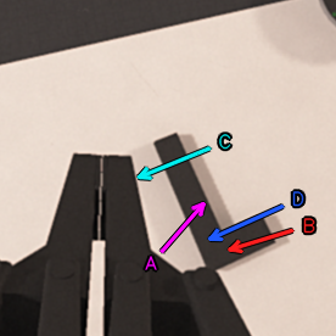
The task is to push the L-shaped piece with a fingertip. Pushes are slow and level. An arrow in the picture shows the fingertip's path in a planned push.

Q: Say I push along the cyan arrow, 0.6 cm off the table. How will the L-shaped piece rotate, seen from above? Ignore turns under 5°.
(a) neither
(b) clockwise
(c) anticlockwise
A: c
